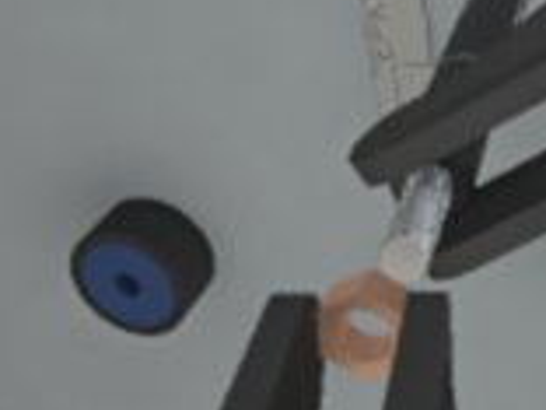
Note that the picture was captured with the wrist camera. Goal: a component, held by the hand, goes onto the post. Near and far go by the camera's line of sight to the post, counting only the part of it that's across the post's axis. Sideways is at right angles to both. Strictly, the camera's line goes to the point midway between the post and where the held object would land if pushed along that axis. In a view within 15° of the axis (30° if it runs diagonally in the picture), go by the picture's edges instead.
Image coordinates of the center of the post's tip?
(403, 261)
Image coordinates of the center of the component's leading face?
(374, 309)
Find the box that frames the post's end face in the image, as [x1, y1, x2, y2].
[378, 239, 427, 283]
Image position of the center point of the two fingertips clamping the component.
(369, 328)
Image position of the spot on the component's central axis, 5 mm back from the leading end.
(363, 336)
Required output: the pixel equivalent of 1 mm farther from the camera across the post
7.5
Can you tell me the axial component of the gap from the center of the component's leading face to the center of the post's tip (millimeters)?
8
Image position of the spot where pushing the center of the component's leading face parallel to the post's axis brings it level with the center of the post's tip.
(390, 269)
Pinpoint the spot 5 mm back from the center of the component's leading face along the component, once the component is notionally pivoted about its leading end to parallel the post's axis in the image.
(365, 336)
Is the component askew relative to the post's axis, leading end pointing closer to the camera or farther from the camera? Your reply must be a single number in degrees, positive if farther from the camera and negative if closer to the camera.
-2
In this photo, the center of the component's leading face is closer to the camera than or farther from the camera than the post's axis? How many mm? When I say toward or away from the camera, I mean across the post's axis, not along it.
2 mm farther
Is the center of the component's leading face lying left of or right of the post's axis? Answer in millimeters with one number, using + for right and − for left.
-1
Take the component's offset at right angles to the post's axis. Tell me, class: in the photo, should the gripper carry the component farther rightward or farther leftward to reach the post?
It should carry it farther rightward.
